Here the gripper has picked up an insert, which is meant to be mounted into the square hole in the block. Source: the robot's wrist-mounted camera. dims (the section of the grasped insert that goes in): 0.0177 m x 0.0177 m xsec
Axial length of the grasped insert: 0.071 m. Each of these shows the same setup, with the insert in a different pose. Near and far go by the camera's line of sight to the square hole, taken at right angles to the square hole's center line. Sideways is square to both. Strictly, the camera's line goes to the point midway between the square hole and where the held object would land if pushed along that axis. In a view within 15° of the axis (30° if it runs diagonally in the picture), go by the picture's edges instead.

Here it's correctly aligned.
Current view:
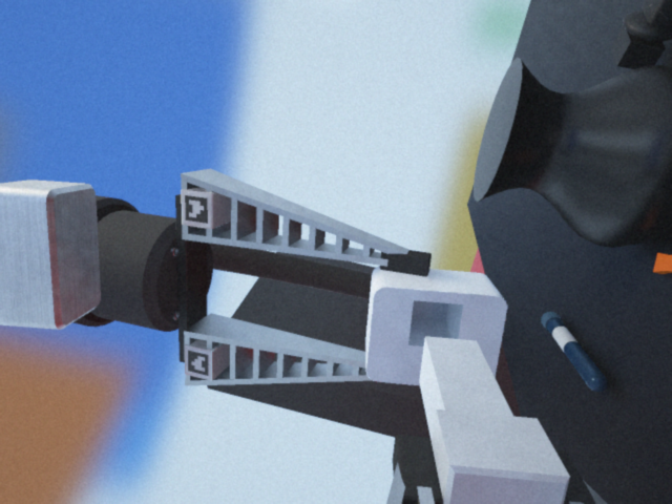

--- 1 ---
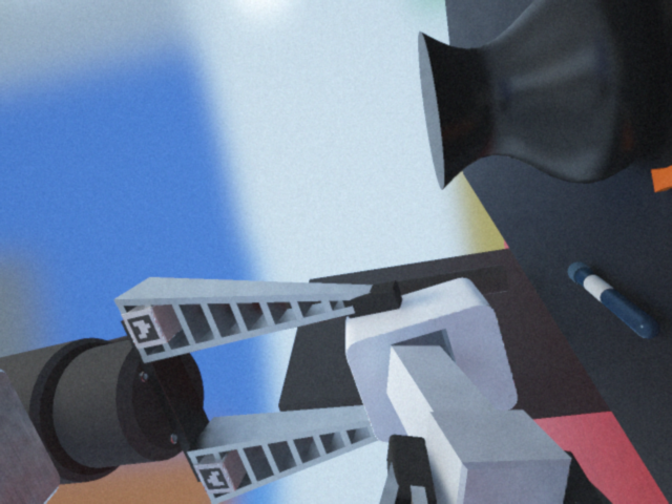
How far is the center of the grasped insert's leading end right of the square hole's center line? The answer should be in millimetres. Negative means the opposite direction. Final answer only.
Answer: -5

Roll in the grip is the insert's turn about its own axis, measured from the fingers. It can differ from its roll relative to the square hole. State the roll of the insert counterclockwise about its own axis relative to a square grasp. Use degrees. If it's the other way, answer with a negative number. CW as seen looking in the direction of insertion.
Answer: 0

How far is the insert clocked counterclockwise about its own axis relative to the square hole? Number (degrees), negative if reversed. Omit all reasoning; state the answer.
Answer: -23

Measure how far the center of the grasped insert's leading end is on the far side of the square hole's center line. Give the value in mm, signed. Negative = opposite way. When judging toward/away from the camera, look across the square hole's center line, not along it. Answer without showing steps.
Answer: 0

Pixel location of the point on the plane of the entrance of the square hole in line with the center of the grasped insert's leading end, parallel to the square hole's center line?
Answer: (411, 365)

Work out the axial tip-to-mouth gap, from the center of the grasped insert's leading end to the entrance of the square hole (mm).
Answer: 3 mm

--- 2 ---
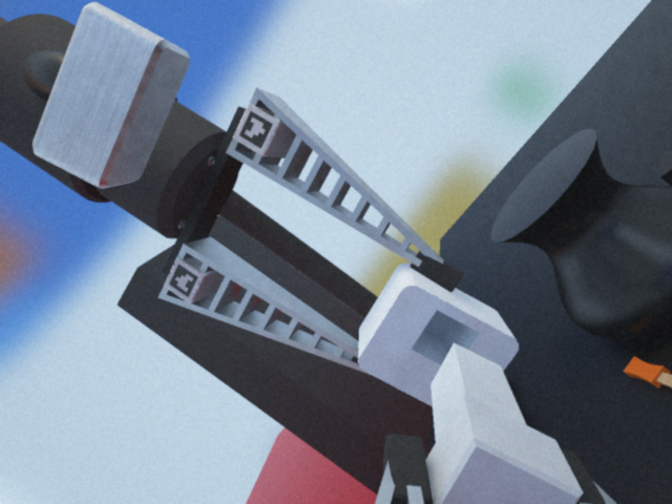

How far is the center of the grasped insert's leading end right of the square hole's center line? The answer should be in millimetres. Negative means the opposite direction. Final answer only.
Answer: +3

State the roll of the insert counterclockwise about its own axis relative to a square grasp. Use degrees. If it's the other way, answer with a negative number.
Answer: -21

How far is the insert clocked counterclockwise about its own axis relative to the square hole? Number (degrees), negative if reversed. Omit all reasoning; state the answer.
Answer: +4

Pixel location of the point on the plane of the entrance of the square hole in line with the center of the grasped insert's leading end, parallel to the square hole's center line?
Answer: (451, 340)

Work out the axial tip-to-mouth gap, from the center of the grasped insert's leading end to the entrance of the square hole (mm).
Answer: 27 mm

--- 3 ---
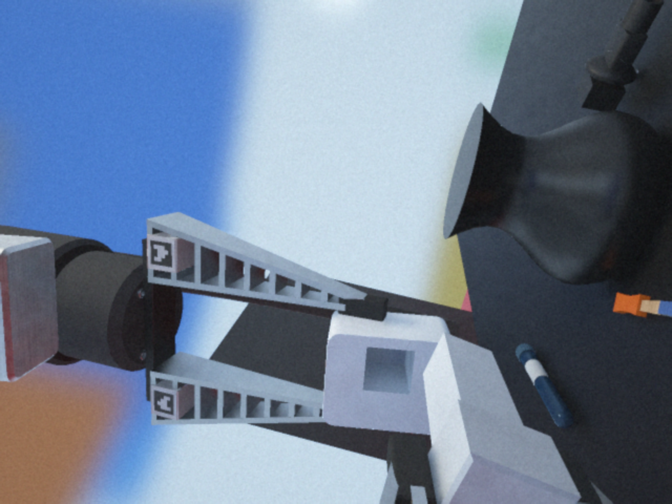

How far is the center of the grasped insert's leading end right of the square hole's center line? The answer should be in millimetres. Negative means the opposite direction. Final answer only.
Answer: +26

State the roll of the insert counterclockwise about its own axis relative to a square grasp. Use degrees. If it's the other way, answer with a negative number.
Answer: -17

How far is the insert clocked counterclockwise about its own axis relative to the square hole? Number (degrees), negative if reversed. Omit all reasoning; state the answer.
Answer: -17

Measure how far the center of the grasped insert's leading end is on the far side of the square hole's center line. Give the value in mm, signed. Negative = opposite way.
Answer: -13

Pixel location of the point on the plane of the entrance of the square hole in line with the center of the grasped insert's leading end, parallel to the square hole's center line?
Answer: (443, 329)

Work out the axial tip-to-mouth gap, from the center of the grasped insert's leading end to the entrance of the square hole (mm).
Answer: 29 mm

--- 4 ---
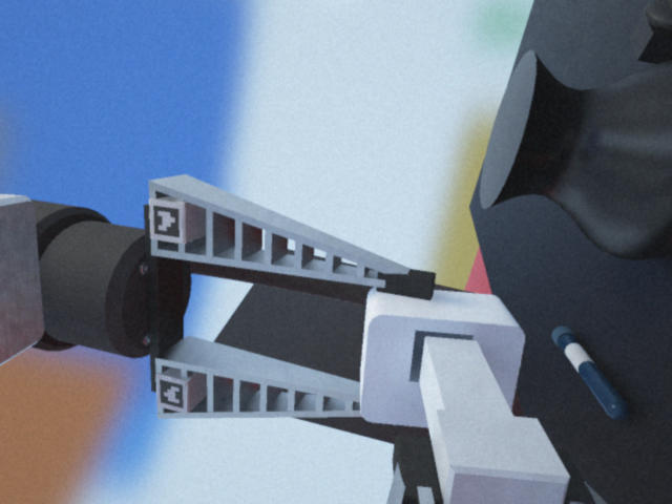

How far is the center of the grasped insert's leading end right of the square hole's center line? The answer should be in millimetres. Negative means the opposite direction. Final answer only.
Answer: +2

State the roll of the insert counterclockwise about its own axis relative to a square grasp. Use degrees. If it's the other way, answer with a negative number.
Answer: 0

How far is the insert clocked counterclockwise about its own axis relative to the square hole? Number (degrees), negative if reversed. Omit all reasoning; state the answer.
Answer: 0

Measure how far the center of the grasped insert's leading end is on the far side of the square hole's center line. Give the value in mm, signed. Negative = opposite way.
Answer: +1

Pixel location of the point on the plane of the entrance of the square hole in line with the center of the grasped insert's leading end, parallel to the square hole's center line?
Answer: (447, 360)

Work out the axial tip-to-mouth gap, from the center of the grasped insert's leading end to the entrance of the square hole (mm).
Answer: 0 mm
